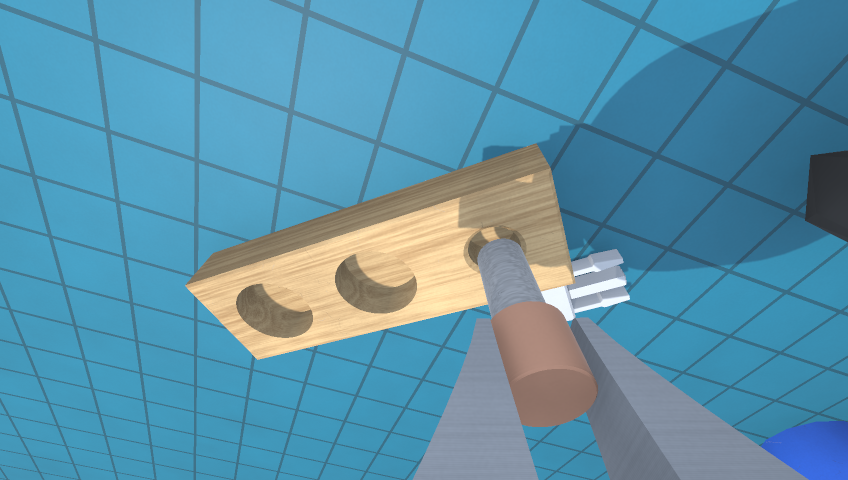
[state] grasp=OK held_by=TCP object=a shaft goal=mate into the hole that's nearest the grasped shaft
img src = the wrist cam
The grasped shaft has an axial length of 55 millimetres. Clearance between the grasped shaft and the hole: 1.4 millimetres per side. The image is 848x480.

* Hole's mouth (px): x=494, y=251
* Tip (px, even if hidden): x=499, y=255
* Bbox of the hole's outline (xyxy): [468, 229, 521, 272]
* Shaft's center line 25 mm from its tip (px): x=516, y=304
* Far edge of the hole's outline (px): x=498, y=271
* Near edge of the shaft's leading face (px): x=496, y=240
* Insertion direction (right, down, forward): [0.05, -0.57, 0.82]
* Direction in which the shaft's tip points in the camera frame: [-0.02, -0.53, 0.85]
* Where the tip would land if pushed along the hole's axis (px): x=498, y=253
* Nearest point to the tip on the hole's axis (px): x=495, y=254
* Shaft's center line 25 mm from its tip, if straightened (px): x=509, y=308
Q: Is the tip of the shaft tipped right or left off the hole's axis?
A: Left
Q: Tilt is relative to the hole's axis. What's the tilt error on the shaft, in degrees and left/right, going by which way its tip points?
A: 4° left
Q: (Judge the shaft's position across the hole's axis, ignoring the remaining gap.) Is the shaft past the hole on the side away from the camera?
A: Yes
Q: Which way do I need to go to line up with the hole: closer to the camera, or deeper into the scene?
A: Closer to the camera.
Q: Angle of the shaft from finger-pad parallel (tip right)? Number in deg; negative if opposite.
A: 0
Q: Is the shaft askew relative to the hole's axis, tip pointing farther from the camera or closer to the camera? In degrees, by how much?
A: 2 deg farther
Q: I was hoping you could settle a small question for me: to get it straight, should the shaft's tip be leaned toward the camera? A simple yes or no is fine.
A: Yes
